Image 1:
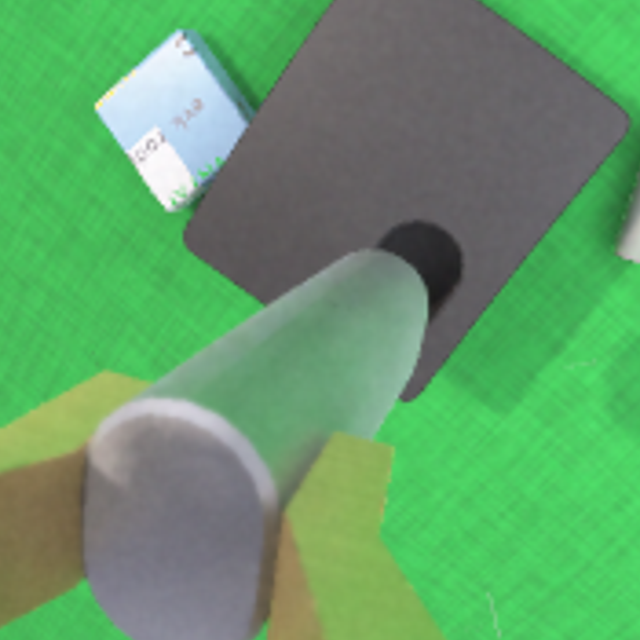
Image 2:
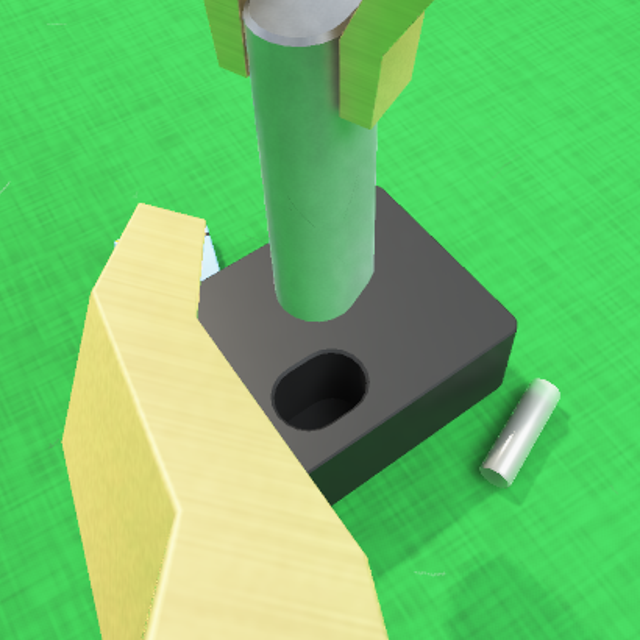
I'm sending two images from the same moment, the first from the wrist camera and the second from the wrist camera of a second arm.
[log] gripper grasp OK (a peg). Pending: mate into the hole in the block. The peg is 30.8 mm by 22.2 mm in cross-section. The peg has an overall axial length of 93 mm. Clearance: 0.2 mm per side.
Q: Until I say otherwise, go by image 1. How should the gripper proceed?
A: Roll the peg 22° clockwise, as seen from its rear end. Move the peg 1.9 mm to the left and 2.7 mm toward the bottom of the picture. Then guide it straight in.
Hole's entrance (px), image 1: (408, 279)
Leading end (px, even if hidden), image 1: (369, 324)
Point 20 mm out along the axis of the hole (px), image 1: (394, 295)
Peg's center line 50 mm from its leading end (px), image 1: (292, 406)
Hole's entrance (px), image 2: (320, 388)
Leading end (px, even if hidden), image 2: (325, 279)
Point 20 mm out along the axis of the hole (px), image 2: (318, 356)
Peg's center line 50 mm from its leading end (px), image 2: (319, 149)
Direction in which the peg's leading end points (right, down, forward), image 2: [0.04, 0.62, 0.78]
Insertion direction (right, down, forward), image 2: [0.03, 0.60, 0.80]
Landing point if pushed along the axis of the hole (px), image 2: (328, 383)
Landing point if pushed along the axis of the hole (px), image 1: (415, 269)
